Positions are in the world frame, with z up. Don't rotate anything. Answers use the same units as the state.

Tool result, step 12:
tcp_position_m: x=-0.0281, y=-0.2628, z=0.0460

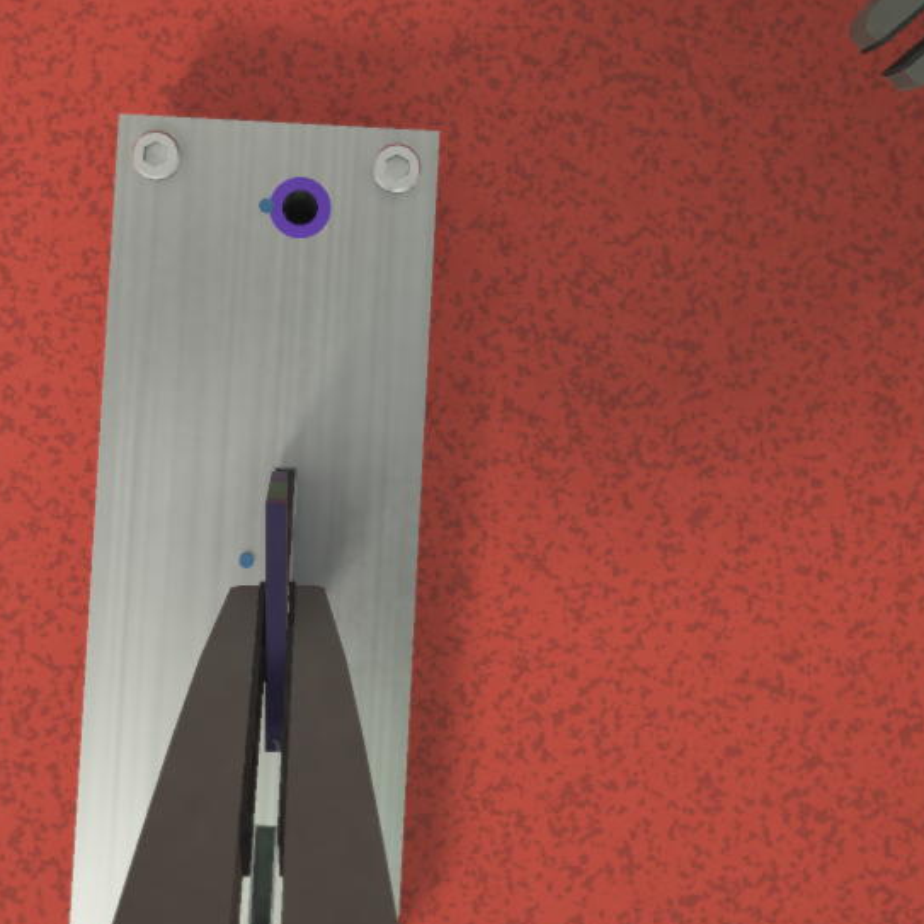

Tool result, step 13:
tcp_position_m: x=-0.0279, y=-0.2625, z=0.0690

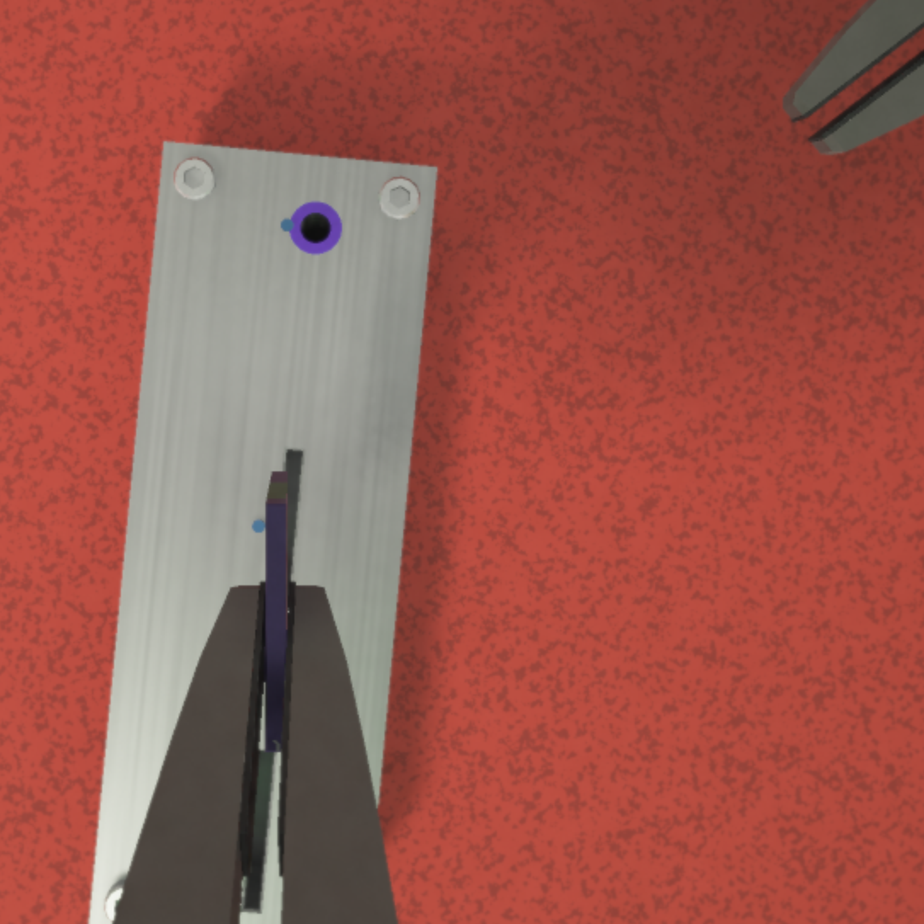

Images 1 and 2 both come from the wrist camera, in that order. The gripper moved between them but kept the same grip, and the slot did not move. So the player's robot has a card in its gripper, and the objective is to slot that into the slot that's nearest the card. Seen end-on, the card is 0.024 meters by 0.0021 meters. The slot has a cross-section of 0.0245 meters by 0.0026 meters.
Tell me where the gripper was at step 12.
x=-0.0281, y=-0.2628, z=0.0460
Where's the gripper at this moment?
x=-0.0279, y=-0.2625, z=0.0690
